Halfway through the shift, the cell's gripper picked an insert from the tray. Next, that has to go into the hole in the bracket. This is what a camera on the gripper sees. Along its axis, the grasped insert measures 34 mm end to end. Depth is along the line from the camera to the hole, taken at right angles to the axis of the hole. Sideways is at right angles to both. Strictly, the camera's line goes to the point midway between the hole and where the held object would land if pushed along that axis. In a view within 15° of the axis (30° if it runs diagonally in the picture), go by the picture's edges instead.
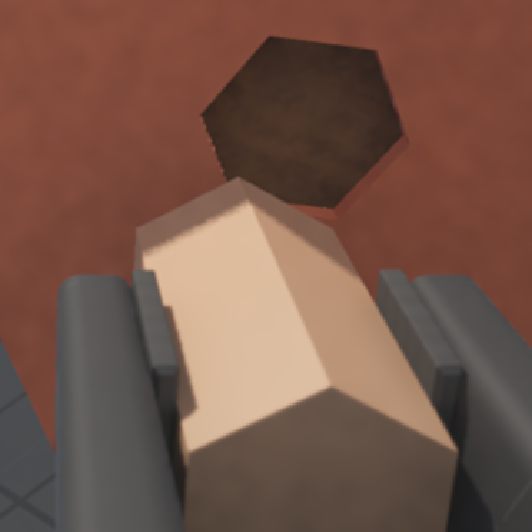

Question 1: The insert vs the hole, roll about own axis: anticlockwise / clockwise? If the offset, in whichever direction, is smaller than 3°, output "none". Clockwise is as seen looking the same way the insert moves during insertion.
Clockwise
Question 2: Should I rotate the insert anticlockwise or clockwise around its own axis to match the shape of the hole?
Anticlockwise
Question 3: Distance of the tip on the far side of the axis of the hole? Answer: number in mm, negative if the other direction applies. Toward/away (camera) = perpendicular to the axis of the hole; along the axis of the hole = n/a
6.8
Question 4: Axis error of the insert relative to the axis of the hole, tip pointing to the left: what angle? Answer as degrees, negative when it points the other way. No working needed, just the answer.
3
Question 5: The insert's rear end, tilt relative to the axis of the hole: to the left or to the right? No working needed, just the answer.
Right
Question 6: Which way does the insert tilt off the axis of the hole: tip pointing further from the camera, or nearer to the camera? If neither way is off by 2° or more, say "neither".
Nearer
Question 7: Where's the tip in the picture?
x=230, y=278
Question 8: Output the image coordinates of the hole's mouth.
x=304, y=129
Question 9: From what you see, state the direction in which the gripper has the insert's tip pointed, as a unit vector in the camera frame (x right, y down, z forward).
[0.00, -0.37, 0.93]
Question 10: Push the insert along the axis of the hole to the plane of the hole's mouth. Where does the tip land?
x=217, y=220
